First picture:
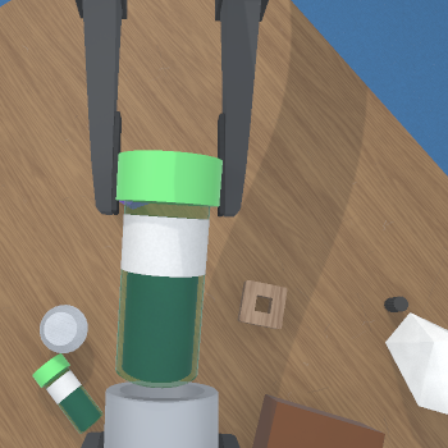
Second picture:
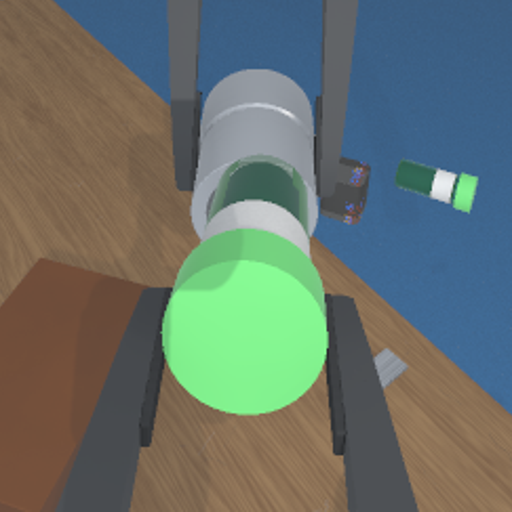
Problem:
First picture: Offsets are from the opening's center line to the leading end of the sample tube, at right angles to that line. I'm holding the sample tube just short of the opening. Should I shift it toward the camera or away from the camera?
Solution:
I should shift it away from the camera.
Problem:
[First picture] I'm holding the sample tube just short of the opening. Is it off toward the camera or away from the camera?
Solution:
It's off toward the camera.
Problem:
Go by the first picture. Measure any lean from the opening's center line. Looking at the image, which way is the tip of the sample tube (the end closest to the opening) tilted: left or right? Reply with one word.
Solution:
left
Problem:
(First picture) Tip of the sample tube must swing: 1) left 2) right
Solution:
2
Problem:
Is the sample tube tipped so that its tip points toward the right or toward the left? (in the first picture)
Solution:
Its tip points toward the left.
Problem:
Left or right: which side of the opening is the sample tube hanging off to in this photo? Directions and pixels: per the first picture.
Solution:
left
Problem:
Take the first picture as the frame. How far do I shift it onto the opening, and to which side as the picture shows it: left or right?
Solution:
2.0 mm to the right
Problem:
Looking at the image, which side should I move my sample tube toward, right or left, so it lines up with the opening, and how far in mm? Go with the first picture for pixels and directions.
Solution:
Right, 2.0 mm
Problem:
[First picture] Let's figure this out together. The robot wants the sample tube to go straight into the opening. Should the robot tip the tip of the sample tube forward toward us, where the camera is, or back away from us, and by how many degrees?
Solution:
Forward toward us, 13 degrees.
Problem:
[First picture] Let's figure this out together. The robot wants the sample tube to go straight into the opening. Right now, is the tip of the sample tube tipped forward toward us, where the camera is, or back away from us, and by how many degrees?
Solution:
Back away from us, 13 degrees.
